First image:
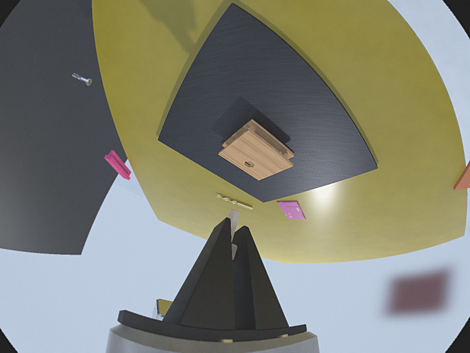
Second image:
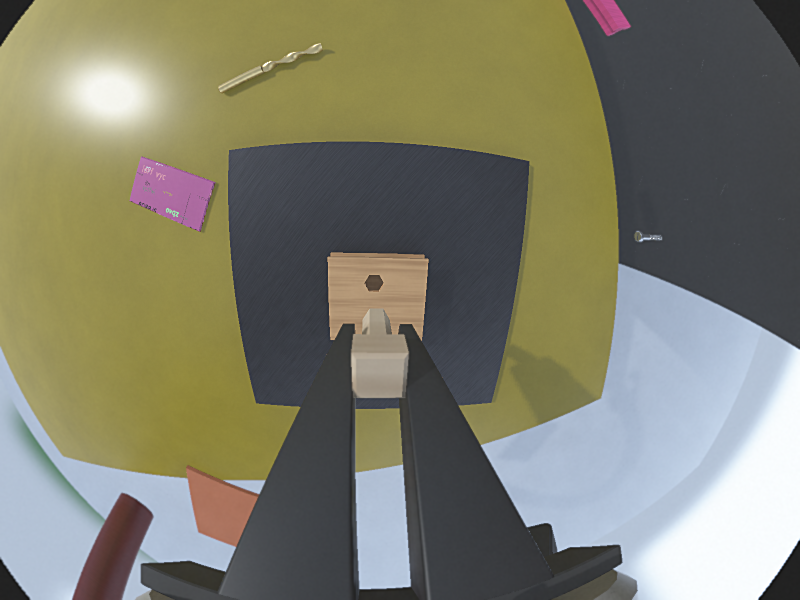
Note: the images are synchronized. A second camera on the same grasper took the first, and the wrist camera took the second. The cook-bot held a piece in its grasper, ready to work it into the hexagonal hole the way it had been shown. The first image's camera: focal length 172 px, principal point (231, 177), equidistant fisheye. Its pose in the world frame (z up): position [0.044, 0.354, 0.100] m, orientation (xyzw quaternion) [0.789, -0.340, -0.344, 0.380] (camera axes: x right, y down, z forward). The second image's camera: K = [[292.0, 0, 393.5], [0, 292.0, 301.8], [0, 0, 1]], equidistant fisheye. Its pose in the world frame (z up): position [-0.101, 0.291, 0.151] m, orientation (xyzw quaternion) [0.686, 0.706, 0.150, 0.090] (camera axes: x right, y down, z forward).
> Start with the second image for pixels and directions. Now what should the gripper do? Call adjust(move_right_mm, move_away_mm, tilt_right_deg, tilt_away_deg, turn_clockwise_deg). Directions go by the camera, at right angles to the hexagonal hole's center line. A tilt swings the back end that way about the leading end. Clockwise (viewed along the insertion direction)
adjust(0.0, 0.1, 0, 0, 0)
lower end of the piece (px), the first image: (235, 211)
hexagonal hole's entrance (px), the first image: (249, 164)
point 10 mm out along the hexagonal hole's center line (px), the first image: (246, 173)
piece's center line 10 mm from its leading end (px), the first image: (231, 223)
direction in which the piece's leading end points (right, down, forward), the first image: [0.28, -0.83, 0.47]
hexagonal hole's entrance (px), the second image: (374, 283)
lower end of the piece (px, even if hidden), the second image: (376, 318)
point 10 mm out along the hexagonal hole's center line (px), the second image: (374, 289)
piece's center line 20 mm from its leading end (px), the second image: (377, 346)
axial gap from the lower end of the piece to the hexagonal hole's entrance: 43.9 mm
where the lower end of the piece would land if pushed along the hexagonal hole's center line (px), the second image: (374, 283)
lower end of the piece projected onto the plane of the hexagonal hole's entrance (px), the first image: (249, 164)
